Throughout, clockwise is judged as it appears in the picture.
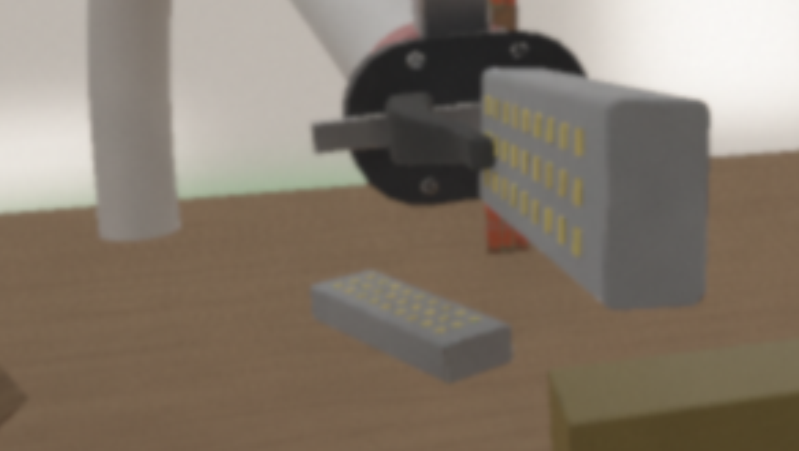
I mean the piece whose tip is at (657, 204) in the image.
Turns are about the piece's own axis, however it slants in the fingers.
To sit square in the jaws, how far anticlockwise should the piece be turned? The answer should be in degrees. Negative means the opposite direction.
7
